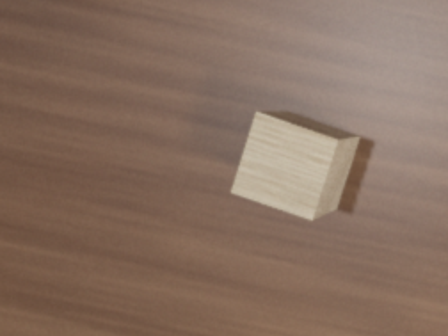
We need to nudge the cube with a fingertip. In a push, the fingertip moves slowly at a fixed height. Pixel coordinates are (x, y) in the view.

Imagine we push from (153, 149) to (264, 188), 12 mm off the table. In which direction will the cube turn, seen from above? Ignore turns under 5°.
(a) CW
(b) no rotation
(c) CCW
c
